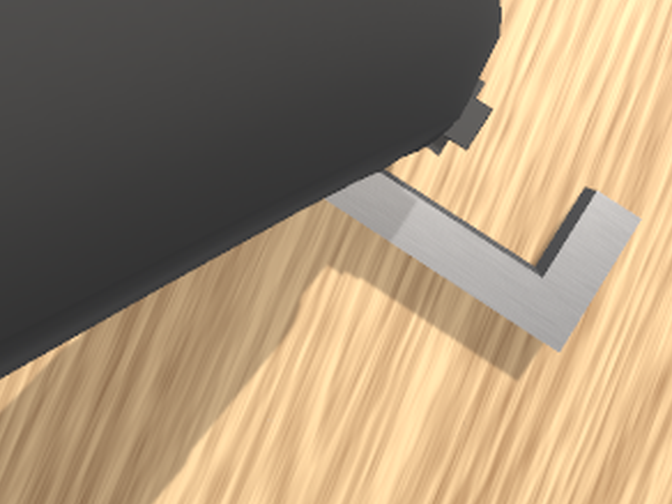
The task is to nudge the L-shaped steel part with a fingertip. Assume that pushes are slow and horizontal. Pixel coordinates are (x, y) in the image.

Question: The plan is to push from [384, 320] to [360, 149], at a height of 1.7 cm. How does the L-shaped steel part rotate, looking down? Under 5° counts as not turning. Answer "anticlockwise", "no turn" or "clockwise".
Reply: clockwise
